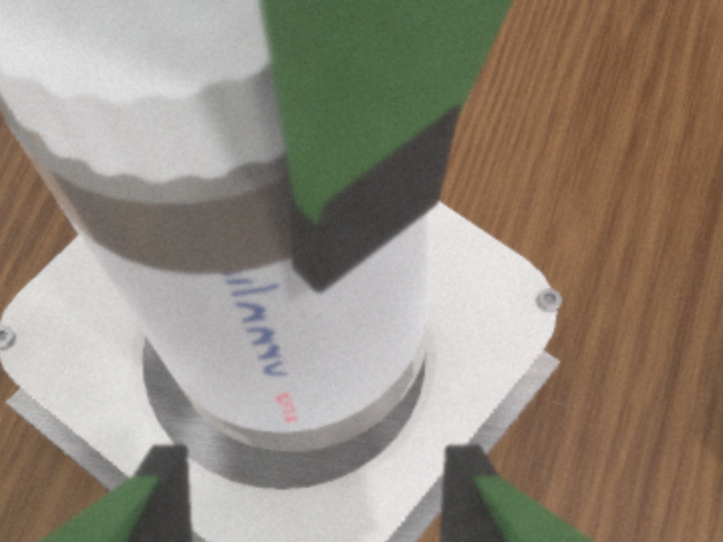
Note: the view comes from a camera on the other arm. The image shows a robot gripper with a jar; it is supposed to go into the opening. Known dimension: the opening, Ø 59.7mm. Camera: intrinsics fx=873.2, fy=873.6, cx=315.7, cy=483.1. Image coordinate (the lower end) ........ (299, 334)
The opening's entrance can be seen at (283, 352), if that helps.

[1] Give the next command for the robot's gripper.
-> Tilt the jar's tail end 7° right, pivoting on its lower end. Shift the jar 3.6 mm left. Then push it straight in.
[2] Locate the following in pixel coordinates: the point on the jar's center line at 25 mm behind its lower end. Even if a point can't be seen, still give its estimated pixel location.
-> (279, 268)
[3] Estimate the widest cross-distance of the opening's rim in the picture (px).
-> 284
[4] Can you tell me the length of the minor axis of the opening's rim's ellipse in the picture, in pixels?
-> 256
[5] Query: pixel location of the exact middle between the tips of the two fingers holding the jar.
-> (219, 87)
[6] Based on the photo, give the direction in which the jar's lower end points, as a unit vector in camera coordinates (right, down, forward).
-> [0.13, 0.31, 0.94]
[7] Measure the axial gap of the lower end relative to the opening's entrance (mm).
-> 3.0
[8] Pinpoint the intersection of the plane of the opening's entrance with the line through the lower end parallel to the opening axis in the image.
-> (300, 341)
